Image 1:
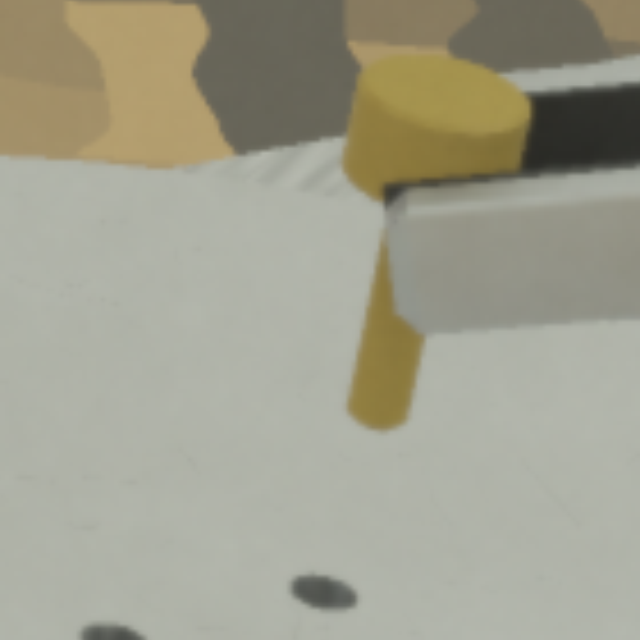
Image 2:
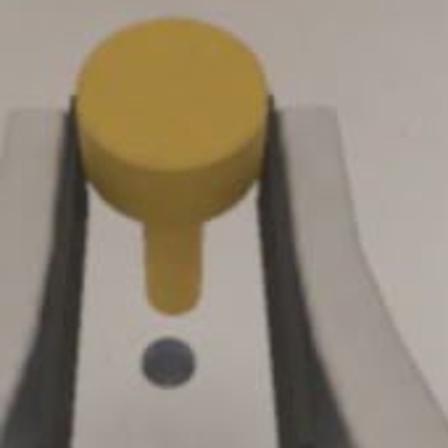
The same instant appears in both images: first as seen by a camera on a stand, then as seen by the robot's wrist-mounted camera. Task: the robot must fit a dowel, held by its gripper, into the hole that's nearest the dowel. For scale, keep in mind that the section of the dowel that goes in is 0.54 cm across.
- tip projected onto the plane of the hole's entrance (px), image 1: (339, 592)
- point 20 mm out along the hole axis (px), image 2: (167, 269)
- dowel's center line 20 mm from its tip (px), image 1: (417, 219)
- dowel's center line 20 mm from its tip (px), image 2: (172, 178)
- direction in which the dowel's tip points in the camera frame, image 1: [-0.08, 0.90, 0.42]
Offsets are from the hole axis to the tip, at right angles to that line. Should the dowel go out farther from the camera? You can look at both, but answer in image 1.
No
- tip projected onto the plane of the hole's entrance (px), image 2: (174, 374)
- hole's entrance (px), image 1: (323, 592)
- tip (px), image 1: (375, 420)
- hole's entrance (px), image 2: (168, 362)
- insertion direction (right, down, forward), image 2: [-0.01, 0.60, 0.80]
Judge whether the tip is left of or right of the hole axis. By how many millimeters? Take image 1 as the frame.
right, 1.3 mm
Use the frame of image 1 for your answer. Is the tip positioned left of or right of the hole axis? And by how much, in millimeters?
right, 1.3 mm
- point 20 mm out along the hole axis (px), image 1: (364, 397)
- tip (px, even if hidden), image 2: (173, 294)
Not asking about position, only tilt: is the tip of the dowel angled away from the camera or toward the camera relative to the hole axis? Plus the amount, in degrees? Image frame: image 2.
0 degrees
